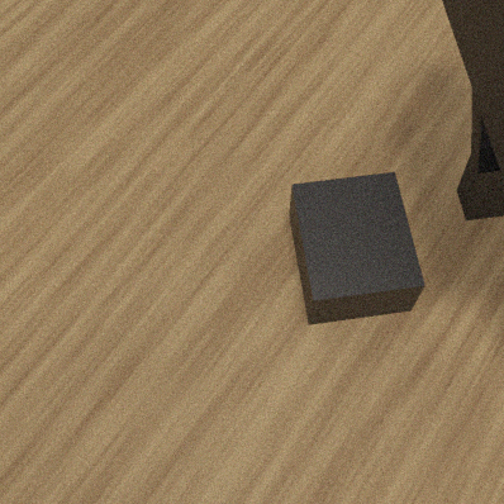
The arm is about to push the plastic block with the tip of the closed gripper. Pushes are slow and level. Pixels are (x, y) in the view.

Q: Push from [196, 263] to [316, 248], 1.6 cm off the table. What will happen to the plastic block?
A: It slides along with almost no turn.
